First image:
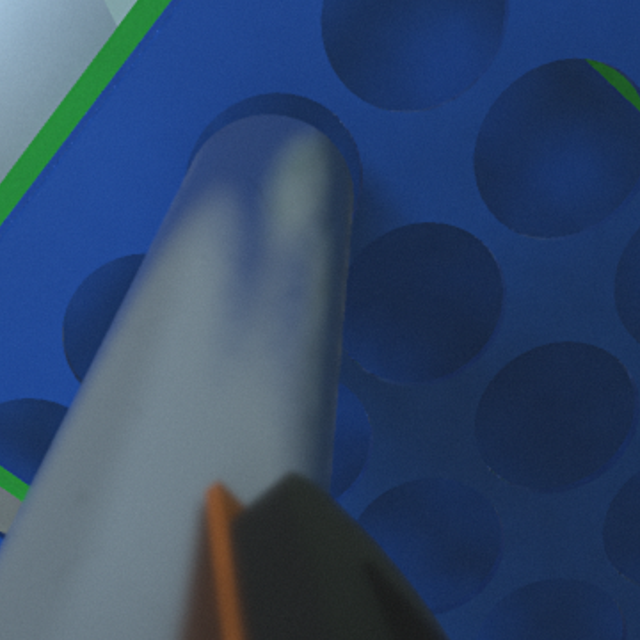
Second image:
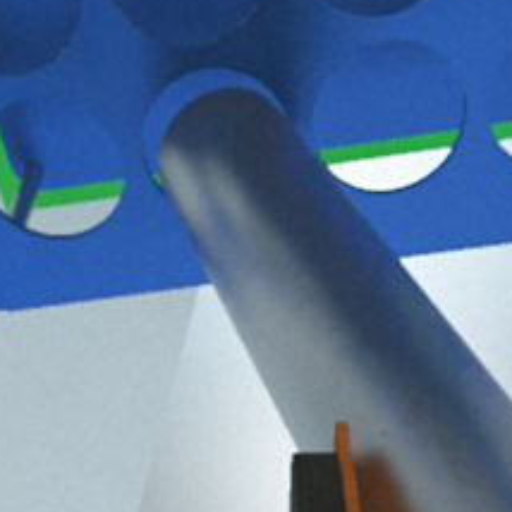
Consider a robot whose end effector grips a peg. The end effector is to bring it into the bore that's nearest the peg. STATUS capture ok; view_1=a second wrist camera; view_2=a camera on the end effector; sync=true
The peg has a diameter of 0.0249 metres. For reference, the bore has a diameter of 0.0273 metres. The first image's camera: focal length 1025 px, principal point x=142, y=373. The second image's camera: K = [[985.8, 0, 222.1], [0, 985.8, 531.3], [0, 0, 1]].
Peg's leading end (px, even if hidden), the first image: x=269, y=192
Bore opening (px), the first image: x=273, y=184
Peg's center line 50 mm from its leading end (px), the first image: x=225, y=351
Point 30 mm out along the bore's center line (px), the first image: x=302, y=224
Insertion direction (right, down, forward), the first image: [0.00, -0.34, 0.94]
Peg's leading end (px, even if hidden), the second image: x=222, y=154
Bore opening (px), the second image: x=216, y=146
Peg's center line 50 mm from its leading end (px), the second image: x=314, y=296
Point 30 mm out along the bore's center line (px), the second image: x=214, y=225
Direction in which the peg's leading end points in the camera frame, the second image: [-0.27, -0.68, 0.69]
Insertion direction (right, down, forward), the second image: [0.01, -0.70, 0.72]
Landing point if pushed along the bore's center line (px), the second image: x=222, y=147
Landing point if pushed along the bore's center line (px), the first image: x=267, y=189
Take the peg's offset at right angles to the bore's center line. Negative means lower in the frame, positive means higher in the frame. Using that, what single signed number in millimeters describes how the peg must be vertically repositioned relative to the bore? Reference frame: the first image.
+0.7 mm
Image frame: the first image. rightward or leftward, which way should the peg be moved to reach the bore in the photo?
rightward
